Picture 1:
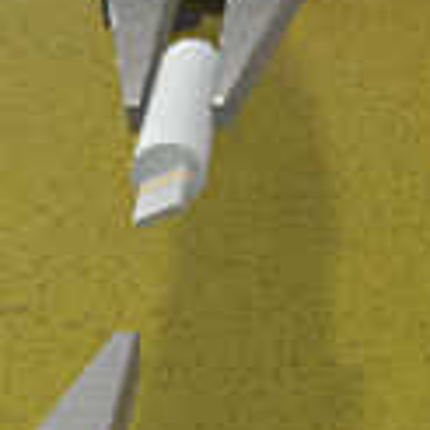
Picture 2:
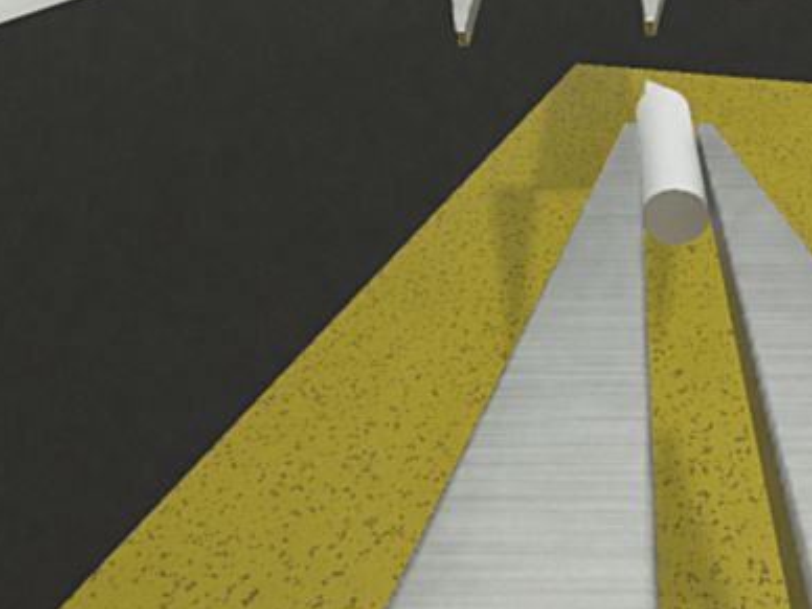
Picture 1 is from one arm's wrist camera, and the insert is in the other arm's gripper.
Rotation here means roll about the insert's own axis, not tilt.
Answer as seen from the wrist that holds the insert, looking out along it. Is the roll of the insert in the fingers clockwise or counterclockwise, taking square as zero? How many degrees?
23 degrees clockwise
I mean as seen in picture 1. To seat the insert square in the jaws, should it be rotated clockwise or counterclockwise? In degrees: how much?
23 degrees clockwise
